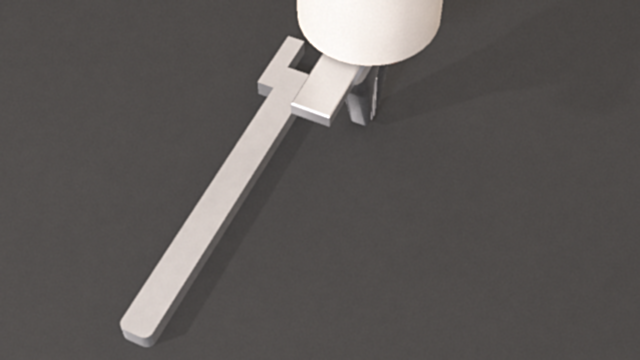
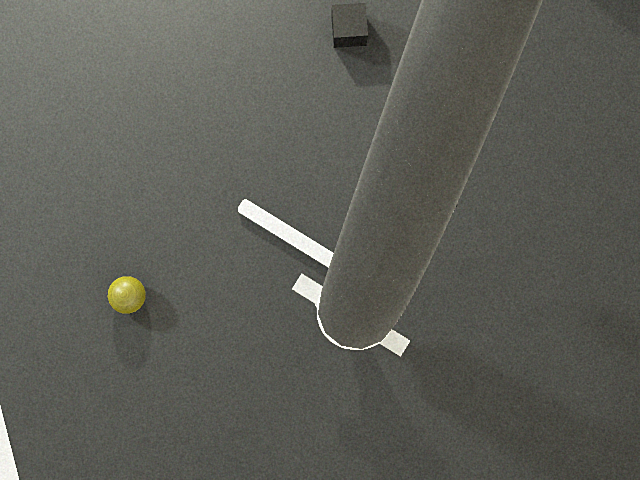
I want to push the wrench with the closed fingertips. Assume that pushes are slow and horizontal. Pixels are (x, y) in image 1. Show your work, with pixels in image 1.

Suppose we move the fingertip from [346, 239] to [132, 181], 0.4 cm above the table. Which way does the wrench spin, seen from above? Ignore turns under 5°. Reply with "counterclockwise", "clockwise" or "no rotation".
Center of mass: [243, 167]
Looking along the push, its line passes 2.1 cm left of the center of mass.
Pushing on the left turns it clockwise.
Answer: clockwise
